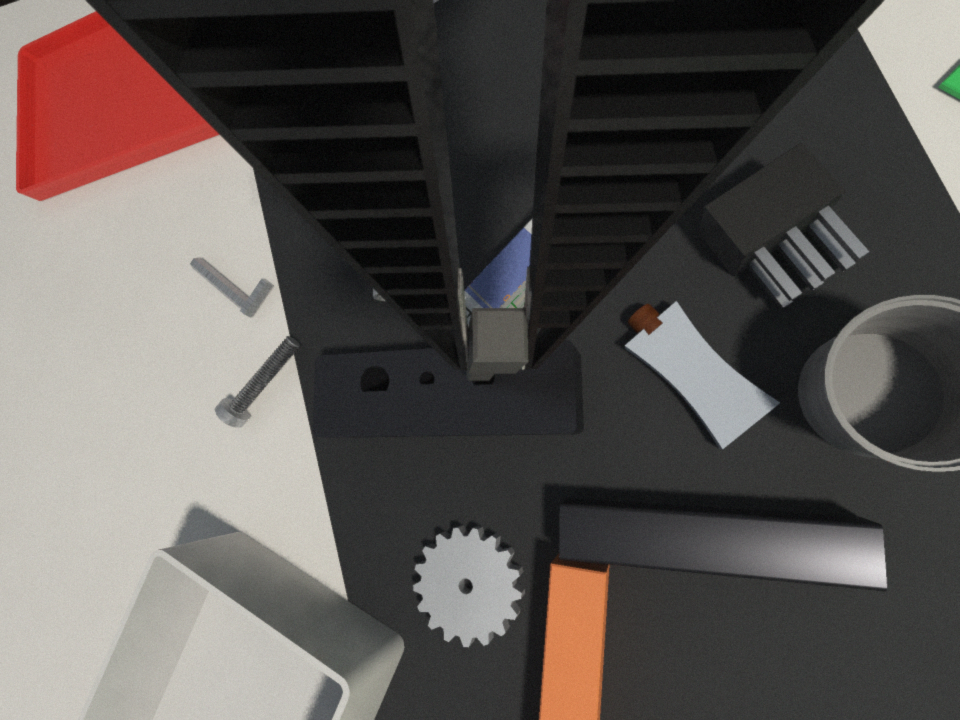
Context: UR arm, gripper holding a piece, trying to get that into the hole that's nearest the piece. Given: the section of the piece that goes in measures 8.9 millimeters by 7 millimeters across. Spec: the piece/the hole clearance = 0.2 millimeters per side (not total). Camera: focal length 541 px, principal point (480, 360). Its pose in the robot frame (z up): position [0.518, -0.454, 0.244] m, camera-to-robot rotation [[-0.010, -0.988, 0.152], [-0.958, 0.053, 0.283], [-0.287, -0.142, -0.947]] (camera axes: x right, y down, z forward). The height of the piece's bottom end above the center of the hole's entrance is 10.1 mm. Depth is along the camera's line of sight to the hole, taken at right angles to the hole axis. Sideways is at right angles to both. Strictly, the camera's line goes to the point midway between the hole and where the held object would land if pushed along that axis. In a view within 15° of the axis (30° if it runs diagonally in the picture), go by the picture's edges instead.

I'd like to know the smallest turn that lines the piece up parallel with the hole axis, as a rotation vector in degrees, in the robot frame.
[-21, 0, 0]
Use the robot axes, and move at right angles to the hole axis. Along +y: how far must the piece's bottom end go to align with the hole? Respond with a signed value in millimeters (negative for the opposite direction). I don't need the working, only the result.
1.6
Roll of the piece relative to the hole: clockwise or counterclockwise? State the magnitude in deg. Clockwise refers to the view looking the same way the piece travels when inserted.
0°
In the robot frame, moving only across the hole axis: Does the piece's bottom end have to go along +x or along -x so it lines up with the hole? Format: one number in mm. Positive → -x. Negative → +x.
0.0
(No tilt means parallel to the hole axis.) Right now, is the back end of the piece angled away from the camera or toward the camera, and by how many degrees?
Toward the camera, 19 degrees
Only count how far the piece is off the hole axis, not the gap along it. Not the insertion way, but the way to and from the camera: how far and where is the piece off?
1.5 mm too close to the camera
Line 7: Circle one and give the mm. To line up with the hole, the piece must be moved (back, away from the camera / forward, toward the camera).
Back, away from the camera, 1.5 mm
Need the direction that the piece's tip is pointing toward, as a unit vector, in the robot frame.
[0.01, 0.35, -0.94]
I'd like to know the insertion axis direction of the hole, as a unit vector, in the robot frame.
[0.00, 0.00, -1.00]
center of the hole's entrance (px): (482, 376)
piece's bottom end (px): (478, 373)
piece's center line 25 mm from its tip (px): (484, 364)
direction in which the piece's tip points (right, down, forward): [-0.07, 0.14, 0.99]
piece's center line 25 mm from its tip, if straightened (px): (455, 364)
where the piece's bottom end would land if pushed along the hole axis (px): (486, 376)
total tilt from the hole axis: 21°
